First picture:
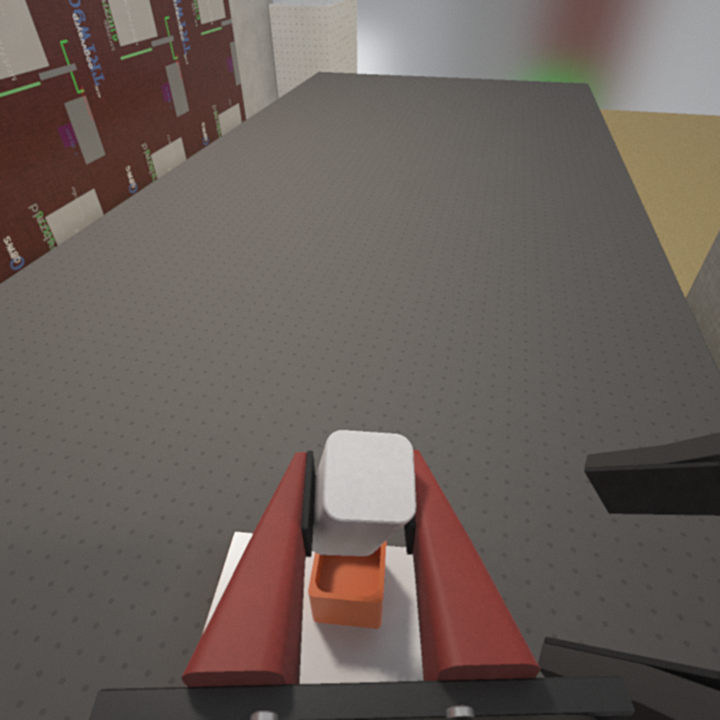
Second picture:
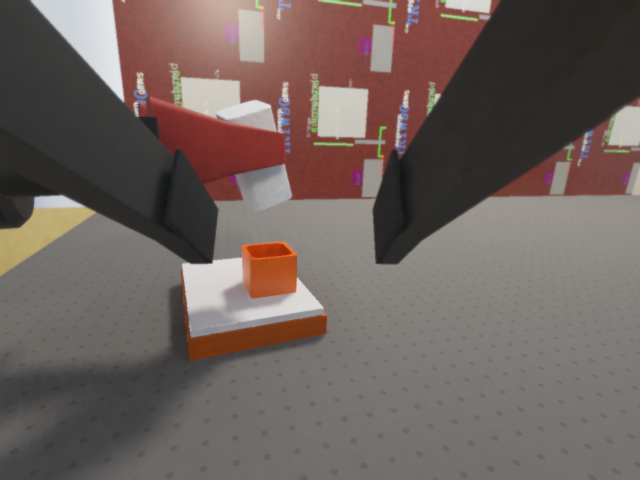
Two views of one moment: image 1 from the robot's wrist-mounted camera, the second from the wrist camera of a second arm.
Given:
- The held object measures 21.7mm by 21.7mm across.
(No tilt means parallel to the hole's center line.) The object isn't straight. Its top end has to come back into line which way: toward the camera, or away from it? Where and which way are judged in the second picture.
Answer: away
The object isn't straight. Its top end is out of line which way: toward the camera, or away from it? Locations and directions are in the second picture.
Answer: toward
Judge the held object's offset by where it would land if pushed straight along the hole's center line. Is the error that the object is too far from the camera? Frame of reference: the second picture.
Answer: Yes
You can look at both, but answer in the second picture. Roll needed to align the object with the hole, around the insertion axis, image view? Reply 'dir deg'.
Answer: cw 7
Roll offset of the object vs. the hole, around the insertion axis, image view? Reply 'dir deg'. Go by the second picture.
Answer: ccw 7
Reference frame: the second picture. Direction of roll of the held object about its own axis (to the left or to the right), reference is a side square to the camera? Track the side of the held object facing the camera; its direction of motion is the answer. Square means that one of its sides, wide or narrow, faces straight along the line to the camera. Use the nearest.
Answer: Right
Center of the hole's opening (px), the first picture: (349, 562)
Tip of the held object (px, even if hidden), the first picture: (343, 518)
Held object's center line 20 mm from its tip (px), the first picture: (353, 502)
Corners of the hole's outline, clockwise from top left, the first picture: (323, 531), (382, 536), (377, 597), (313, 591)
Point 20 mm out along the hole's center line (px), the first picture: (347, 533)
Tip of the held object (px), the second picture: (267, 198)
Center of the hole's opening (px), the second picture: (268, 250)
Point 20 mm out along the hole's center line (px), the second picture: (268, 214)
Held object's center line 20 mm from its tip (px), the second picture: (257, 163)
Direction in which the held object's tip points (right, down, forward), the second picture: [0.16, 0.81, 0.56]
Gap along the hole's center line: 28 mm
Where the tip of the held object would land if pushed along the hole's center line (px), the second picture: (268, 249)
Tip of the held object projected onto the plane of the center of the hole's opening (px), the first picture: (345, 562)
